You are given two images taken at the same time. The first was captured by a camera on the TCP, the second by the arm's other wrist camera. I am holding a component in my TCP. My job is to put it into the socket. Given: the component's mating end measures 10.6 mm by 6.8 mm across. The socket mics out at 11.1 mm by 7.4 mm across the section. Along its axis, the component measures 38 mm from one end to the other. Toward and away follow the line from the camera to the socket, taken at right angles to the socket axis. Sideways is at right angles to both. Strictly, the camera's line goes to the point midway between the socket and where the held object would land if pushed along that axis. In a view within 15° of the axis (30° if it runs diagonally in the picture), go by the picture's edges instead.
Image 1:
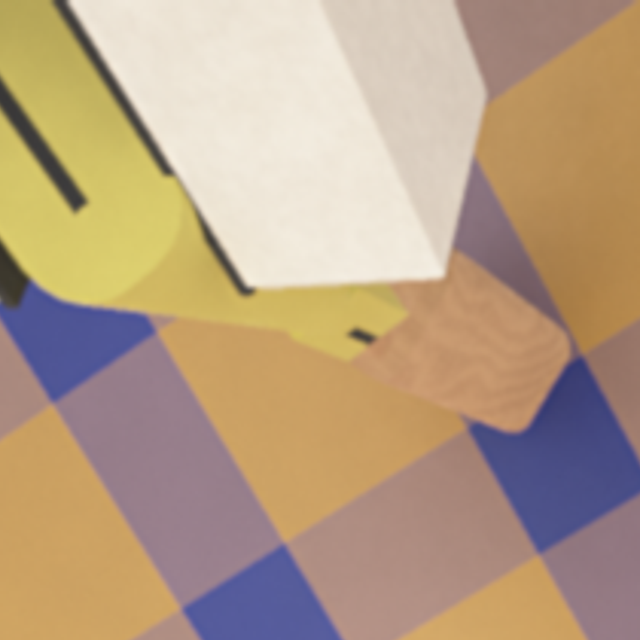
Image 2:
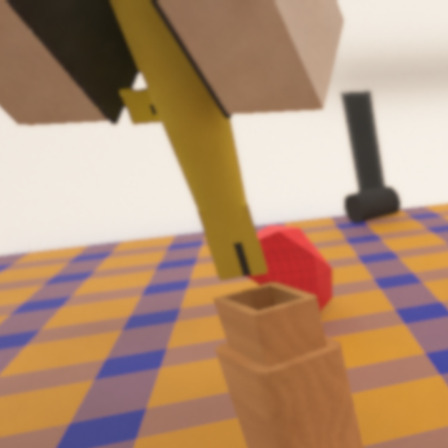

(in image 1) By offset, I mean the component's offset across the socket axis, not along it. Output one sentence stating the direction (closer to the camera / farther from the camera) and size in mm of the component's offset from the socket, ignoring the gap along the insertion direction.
The component is 6.3 mm closer to the camera.
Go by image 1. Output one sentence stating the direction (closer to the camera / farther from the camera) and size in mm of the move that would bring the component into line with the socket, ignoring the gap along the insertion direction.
Move it 6.3 mm farther from the camera.
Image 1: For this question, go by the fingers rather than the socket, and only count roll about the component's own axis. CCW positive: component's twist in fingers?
+31°
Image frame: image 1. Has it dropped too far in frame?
Yes
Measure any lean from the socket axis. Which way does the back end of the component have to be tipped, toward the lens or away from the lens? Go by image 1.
Away from the lens
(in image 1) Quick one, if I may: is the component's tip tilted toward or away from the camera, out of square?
Away
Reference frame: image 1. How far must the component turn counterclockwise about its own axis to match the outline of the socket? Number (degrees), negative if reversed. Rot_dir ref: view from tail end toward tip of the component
+21
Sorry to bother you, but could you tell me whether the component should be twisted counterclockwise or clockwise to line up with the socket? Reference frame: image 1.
Counterclockwise
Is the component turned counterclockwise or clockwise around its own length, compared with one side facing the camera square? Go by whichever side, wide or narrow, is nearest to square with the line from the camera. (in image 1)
clockwise
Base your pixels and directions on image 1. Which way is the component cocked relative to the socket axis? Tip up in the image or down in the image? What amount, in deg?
0°
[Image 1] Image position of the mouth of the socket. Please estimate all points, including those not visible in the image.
(303, 244)
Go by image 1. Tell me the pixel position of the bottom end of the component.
(344, 284)
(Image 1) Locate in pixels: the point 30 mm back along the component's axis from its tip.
(123, 169)
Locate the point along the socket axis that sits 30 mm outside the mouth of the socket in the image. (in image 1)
(61, 110)
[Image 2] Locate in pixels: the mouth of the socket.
(264, 297)
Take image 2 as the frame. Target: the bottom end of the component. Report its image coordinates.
(242, 270)
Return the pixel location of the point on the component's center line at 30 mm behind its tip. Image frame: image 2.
(173, 45)
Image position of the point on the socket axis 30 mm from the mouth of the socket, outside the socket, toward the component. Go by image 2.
(201, 68)
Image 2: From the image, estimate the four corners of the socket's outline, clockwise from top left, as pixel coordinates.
(224, 297), (269, 285), (305, 297), (258, 311)
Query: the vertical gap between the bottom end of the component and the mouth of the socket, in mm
3.1 mm
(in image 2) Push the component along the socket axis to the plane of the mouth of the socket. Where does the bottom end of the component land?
(247, 289)
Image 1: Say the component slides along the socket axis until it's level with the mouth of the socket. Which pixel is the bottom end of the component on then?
(361, 293)
